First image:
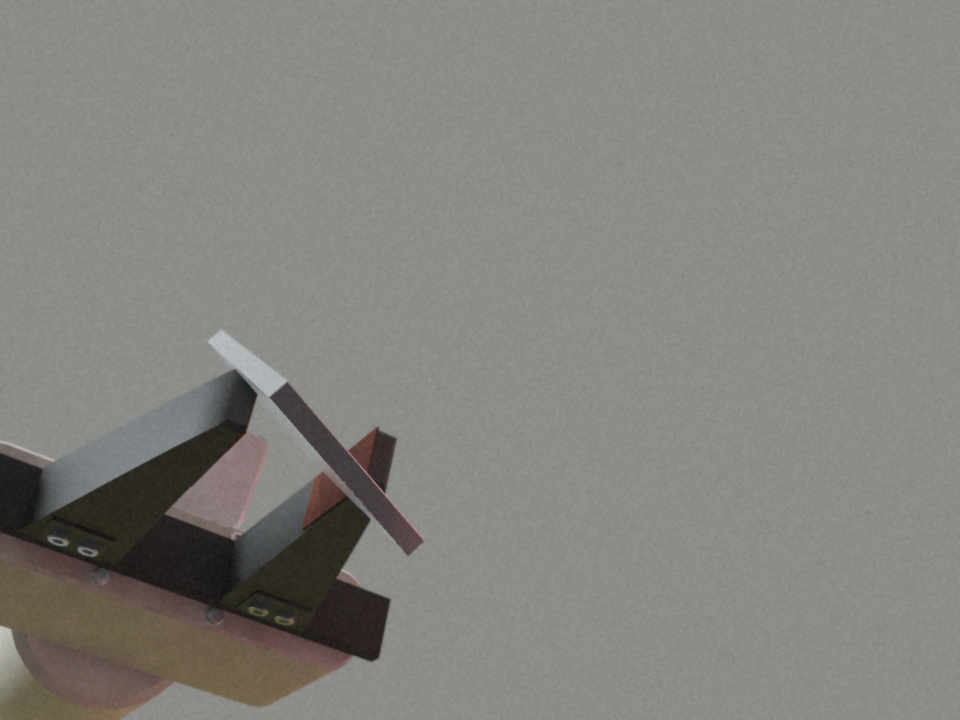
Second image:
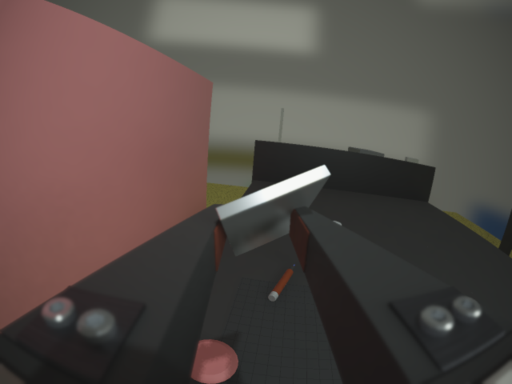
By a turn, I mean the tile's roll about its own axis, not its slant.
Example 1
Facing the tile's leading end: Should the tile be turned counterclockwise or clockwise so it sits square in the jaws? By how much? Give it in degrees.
25° counterclockwise
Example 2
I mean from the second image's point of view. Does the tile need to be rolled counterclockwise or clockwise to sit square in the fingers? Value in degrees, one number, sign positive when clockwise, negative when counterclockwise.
25
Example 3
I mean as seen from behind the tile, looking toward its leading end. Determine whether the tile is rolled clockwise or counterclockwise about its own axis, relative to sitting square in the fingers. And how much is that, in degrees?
25° counterclockwise
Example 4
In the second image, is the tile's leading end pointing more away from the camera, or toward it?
away
